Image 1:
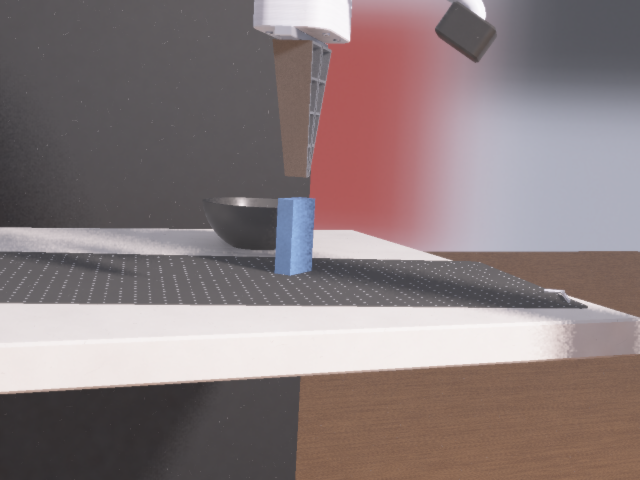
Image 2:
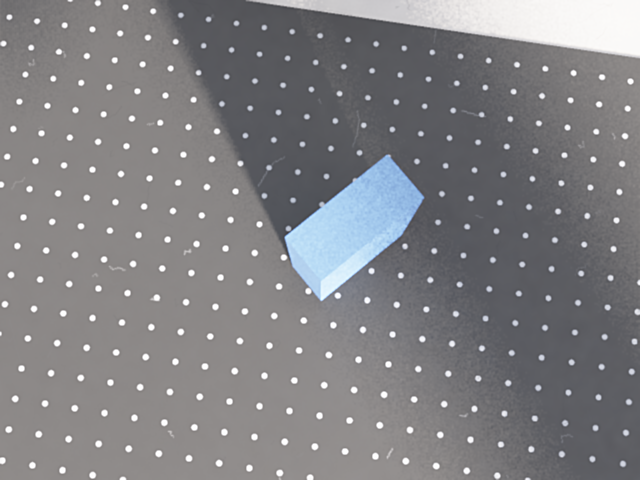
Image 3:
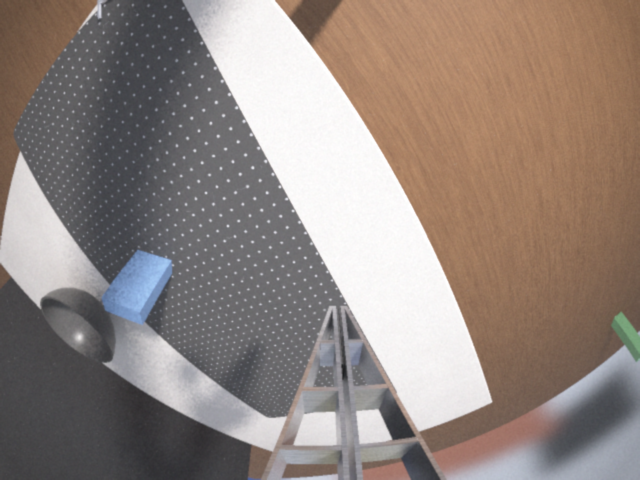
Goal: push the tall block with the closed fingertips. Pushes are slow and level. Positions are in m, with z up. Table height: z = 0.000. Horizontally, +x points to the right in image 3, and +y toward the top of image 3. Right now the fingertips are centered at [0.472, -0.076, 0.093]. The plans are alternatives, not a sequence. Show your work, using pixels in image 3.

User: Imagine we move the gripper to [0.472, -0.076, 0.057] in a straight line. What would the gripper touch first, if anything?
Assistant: Path of the gripper's tip: [337, 316] to [333, 269]
Height above the table: 0.093 m to 0.057 m
Nothing is in the way.
Answer: Nothing

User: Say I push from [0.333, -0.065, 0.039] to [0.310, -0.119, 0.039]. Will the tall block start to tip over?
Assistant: Center of mass: [139, 284]
Path: [134, 238] to [135, 293]
The push is 0.039 m up, and the edge of the base is 0.008 m past the center of mass.
Tipping takes table friction over about 0.2, and most tables have more.
Answer: Yes.

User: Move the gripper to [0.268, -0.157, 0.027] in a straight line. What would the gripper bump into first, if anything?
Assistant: Path of the gripper's tip: [337, 316] to [124, 309]
Height above the table: 0.093 m to 0.027 m
After 0.151 m, a finger hits the tall block at [141, 319].
Answer: The tall block
